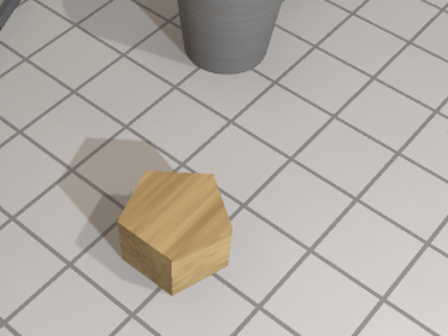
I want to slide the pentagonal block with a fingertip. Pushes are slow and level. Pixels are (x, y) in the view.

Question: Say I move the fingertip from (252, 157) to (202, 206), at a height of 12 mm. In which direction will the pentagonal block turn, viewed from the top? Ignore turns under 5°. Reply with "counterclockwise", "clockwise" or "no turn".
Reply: no turn
